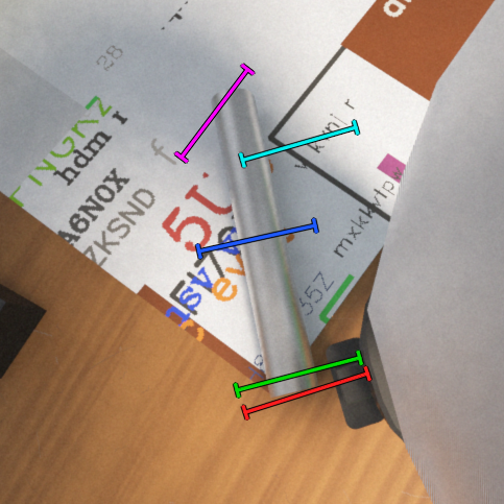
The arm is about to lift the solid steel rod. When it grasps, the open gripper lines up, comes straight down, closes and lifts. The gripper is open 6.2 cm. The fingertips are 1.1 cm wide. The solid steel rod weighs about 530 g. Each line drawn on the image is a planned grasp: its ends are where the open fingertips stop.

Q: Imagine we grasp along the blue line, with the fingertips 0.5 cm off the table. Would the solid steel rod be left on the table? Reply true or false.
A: false
